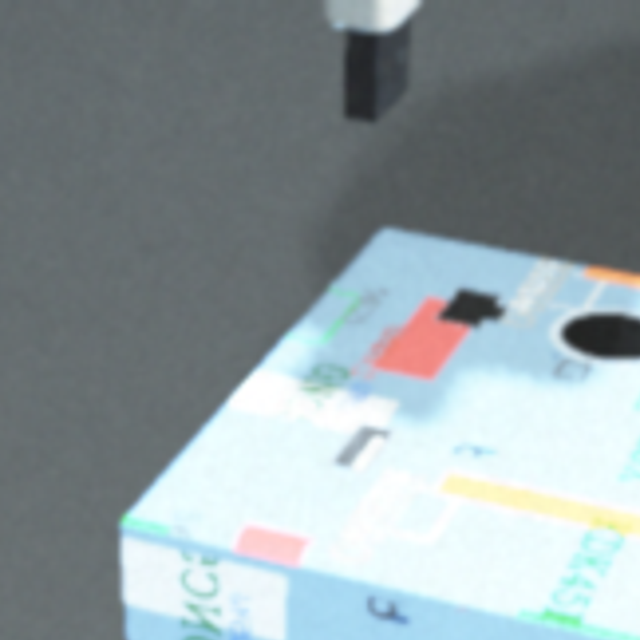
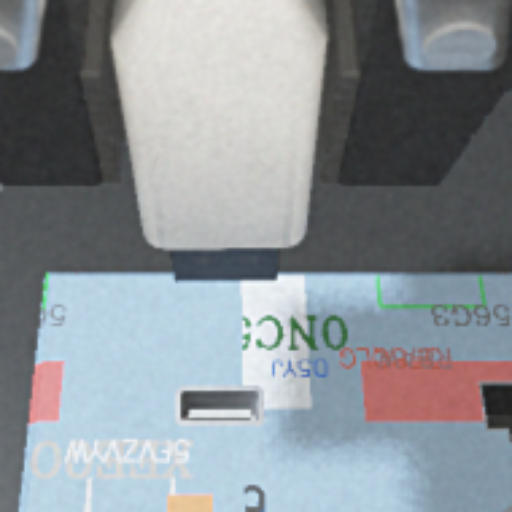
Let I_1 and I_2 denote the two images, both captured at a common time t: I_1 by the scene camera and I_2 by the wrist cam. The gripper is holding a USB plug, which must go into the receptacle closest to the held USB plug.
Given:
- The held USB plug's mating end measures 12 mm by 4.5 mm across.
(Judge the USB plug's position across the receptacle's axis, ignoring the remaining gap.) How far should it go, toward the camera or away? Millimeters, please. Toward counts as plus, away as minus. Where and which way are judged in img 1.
+0.7 mm
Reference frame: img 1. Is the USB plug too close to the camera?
No.
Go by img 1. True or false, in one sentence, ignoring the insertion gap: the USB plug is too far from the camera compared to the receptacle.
True, it is too far from the camera.
